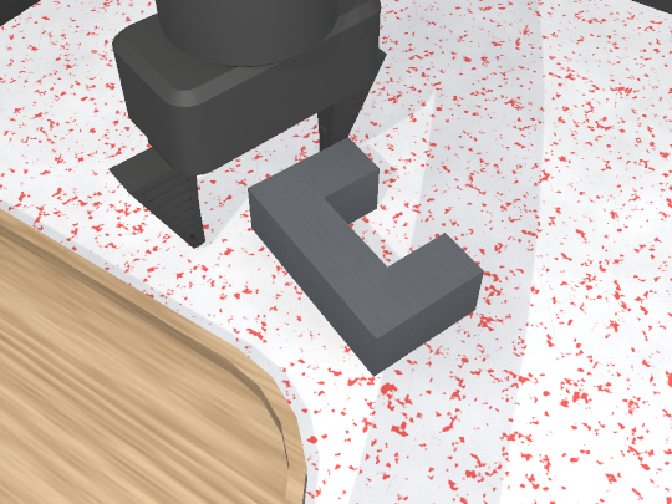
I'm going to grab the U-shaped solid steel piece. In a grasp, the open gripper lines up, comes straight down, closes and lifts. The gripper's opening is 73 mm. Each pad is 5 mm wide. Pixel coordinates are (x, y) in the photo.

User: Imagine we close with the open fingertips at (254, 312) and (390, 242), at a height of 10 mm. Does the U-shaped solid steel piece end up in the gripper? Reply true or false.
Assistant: true
